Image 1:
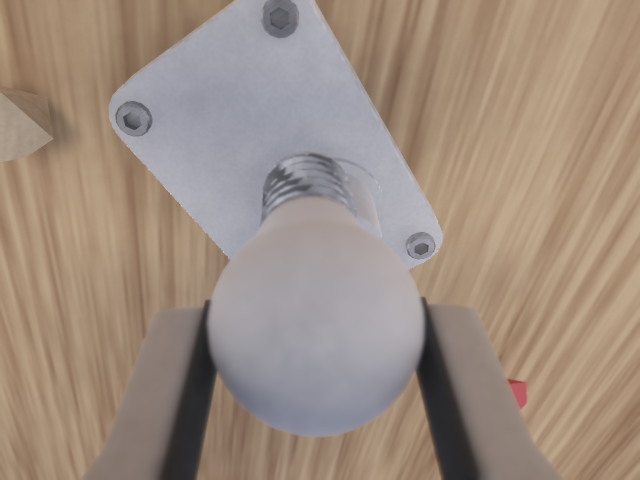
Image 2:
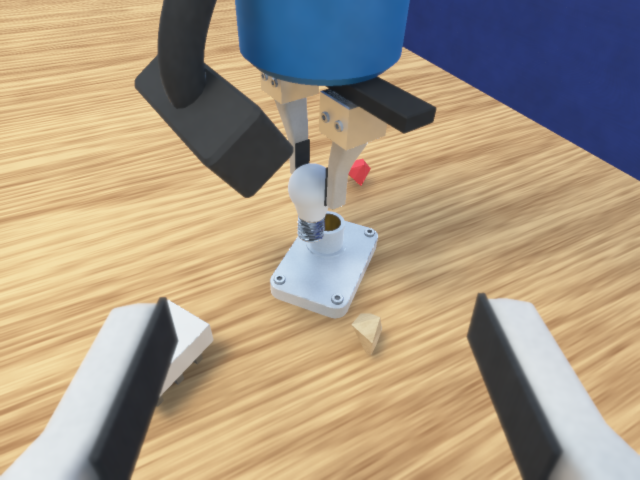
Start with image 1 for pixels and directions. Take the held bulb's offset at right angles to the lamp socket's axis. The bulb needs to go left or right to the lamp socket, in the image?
Right
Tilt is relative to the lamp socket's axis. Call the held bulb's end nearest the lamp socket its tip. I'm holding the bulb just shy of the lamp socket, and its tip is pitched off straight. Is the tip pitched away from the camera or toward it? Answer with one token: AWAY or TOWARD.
TOWARD
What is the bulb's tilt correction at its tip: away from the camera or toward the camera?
The tip needs 2.3° away from the camera.
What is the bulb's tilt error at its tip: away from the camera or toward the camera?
The tip is off by 2.3° toward the camera.
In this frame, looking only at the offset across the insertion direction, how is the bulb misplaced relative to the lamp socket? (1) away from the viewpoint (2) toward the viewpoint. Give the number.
2
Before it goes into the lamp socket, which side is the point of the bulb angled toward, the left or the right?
It's angled toward the left.
